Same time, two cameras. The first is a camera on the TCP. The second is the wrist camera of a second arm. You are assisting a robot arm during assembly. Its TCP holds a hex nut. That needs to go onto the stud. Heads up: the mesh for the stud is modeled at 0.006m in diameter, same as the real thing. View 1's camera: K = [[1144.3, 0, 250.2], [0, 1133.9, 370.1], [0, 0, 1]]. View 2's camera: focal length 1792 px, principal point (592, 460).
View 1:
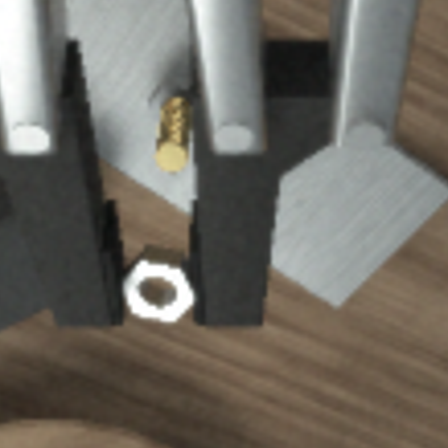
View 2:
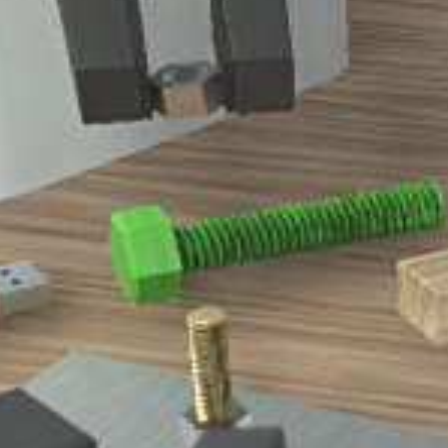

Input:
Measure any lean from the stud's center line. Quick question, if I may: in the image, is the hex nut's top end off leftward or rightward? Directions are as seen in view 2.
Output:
It is off 7° leftward.

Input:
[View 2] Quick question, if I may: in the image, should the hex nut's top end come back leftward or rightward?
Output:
It should come back 7° rightward.

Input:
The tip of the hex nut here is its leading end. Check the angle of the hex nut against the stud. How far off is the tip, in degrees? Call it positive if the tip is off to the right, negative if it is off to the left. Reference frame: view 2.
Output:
+7°
